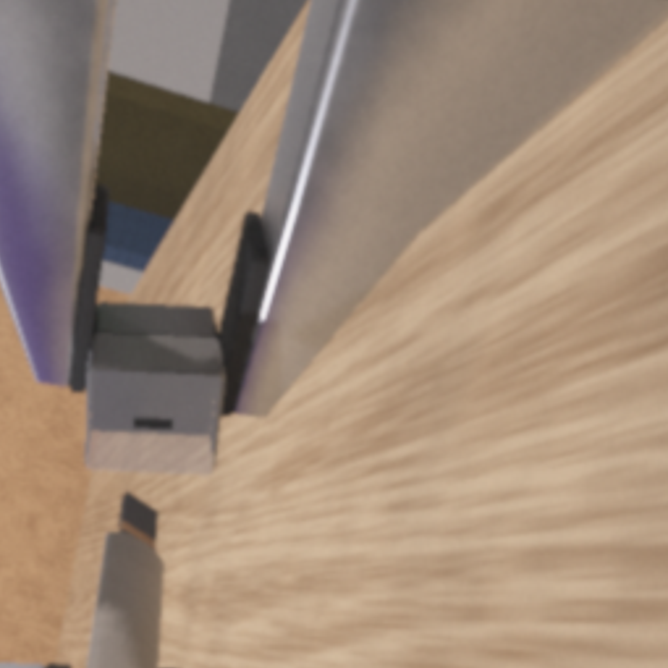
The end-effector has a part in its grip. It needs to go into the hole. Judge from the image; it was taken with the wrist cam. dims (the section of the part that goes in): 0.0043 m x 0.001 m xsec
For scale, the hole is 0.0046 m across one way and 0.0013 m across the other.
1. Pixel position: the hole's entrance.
[153, 423]
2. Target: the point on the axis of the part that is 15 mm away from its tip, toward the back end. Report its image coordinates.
[133, 575]
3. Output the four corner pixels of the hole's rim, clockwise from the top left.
[133, 417], [173, 419], [172, 429], [133, 428]
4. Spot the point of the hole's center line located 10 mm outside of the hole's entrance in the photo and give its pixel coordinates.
[153, 460]
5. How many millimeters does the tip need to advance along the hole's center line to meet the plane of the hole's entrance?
10.2 mm
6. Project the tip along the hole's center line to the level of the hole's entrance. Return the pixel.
[140, 465]
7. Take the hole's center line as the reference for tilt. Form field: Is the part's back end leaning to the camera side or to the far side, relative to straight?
The back end leans 2° to the far side.
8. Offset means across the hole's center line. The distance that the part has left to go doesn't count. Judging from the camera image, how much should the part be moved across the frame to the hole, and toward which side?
1.4 mm toward the right
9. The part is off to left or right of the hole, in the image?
Left
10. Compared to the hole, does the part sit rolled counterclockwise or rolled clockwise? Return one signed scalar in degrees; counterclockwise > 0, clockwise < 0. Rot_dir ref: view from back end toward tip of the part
-31
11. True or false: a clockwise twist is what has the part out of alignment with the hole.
True
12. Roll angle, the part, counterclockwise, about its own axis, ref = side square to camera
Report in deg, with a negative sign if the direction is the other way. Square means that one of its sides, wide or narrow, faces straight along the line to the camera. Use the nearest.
-29
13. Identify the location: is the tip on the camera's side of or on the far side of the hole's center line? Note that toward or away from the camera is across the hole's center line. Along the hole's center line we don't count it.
Far side
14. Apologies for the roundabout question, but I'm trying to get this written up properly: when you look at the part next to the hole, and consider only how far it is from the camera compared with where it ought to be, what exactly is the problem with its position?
It's too far from the camera
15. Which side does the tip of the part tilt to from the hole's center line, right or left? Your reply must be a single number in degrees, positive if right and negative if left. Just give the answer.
2
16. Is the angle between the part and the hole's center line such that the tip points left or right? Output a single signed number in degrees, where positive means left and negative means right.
-2
